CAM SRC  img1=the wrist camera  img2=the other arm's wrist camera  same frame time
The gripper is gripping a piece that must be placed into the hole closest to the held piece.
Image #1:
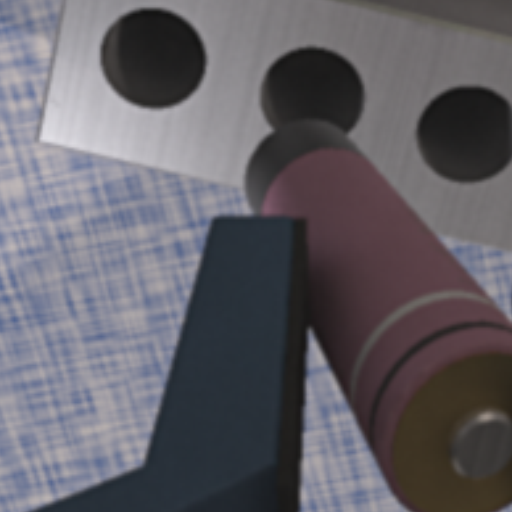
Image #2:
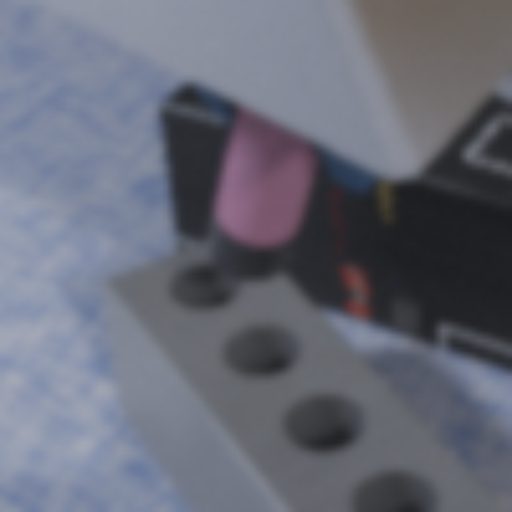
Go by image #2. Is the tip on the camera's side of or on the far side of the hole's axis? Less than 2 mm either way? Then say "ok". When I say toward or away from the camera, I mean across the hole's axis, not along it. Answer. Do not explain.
ok

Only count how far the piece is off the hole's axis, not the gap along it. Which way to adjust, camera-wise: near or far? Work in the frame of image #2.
Far.

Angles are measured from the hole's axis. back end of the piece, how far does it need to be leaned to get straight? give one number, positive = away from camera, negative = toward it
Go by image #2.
+12°

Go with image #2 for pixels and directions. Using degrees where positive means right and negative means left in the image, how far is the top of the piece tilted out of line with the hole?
13°

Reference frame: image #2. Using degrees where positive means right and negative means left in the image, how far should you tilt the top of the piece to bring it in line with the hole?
-13°
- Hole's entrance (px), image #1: [312, 97]
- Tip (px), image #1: [302, 176]
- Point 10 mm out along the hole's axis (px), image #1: [308, 123]
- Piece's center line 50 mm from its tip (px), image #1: [478, 437]
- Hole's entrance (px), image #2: [262, 350]
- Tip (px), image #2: [248, 252]
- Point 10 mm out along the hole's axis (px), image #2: [258, 309]
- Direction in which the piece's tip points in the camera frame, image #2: [-0.14, 0.60, 0.79]
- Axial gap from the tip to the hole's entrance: 23.5 mm
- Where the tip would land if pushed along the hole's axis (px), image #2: [257, 353]
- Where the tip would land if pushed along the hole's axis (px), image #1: [312, 105]
